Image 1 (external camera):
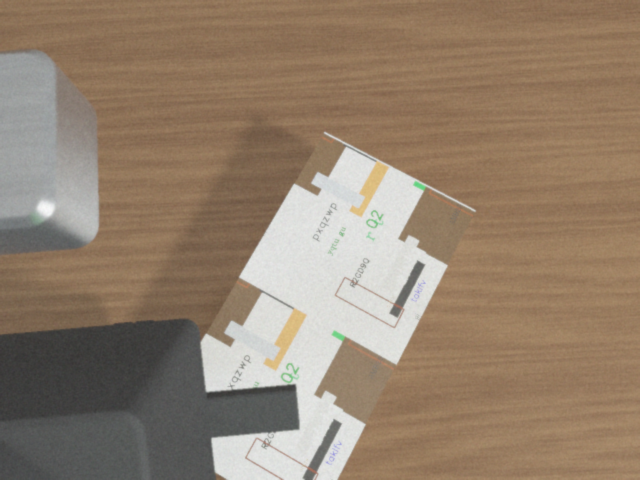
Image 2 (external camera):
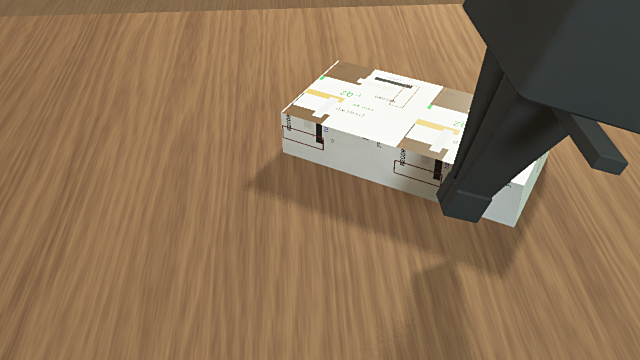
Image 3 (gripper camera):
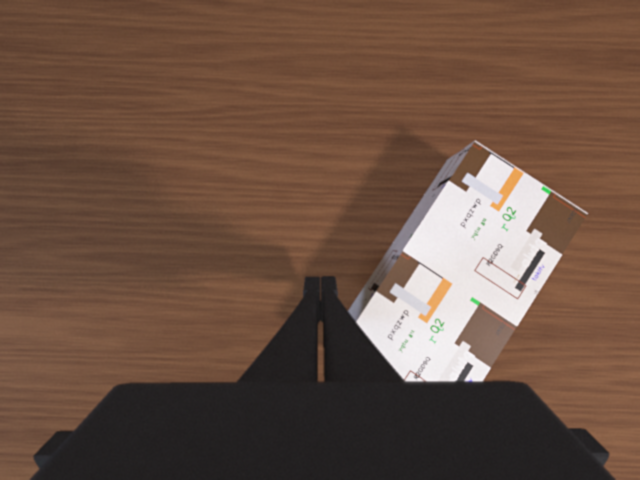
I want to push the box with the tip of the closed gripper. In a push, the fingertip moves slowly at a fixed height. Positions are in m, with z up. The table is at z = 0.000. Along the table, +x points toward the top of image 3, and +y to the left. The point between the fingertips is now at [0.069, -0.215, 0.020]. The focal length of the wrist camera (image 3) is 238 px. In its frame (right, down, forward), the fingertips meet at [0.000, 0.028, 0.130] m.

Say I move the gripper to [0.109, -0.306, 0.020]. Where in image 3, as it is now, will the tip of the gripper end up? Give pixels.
[485, 219]

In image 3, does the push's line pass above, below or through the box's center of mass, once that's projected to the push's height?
Above it

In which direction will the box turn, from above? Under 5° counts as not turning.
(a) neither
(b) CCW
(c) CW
c

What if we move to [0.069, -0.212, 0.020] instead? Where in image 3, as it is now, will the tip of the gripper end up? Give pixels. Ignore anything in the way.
[315, 291]

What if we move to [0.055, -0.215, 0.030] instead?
[320, 322]

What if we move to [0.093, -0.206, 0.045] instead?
[300, 246]
